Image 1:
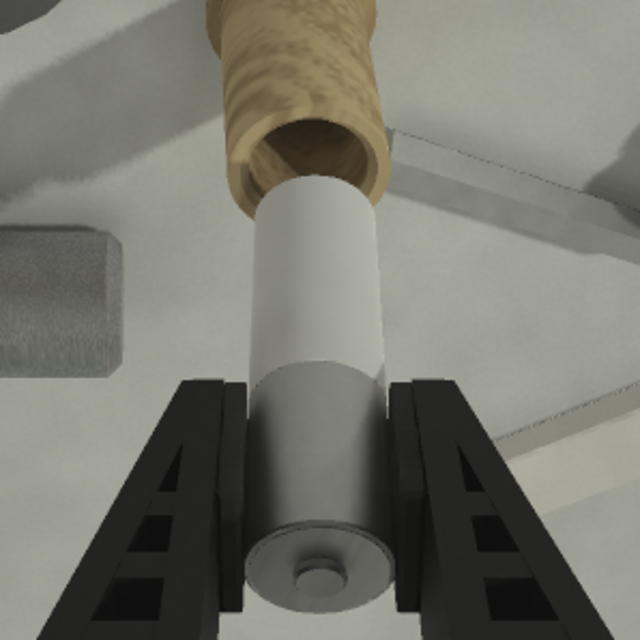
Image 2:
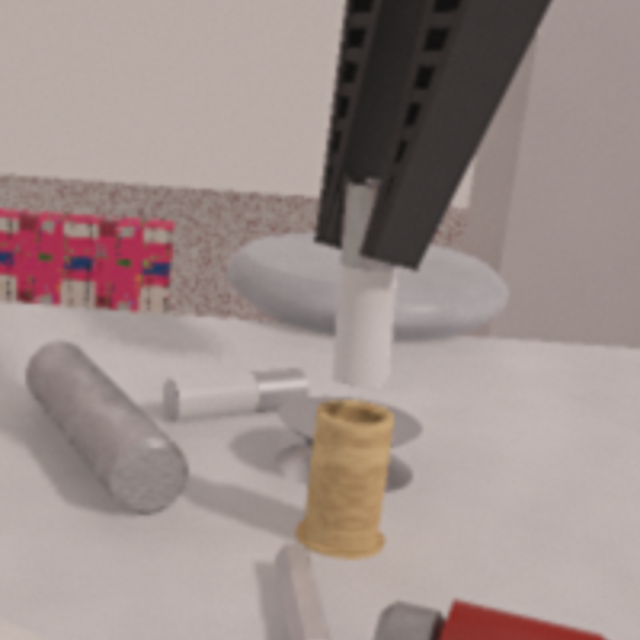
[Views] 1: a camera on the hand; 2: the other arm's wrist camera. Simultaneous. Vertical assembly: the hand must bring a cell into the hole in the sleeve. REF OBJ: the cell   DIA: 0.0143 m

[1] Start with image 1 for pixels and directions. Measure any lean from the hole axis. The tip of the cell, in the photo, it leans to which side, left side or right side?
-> right
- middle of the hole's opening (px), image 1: (309, 172)
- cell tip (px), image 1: (314, 220)
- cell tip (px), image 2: (359, 379)
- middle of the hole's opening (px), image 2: (355, 412)
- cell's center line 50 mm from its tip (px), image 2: (376, 184)
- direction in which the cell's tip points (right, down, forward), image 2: [-0.04, 0.96, 0.28]
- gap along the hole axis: 9.1 mm
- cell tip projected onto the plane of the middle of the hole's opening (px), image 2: (355, 412)
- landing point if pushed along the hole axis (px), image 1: (309, 173)
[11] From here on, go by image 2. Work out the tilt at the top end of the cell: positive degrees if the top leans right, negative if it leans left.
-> -2°
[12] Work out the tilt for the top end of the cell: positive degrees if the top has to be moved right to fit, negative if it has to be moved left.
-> +2°
